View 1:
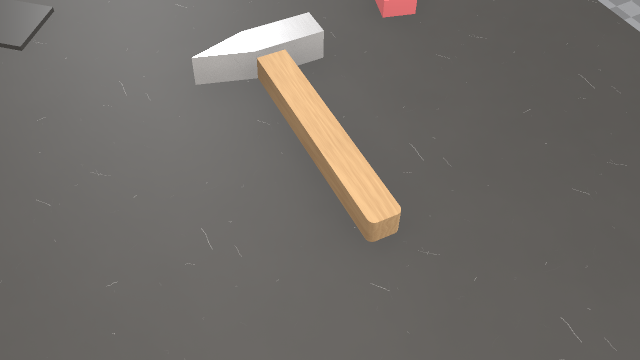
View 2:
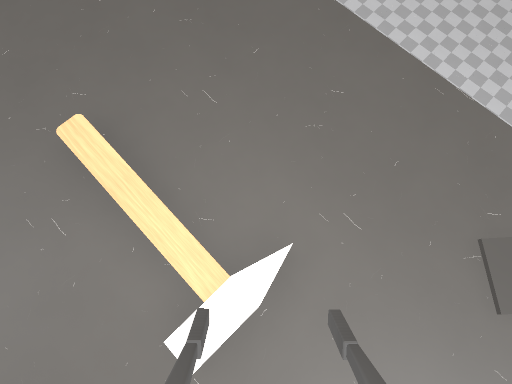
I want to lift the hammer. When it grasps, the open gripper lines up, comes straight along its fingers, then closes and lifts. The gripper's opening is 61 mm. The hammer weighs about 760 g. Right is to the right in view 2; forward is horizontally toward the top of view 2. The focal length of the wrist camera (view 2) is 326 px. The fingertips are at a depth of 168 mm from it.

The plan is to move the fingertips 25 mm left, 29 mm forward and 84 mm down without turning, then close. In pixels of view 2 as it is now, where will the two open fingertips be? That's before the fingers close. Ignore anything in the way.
(192, 268) and (270, 269)

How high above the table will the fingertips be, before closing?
25 mm

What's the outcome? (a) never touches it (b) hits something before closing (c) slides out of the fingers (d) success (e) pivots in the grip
b
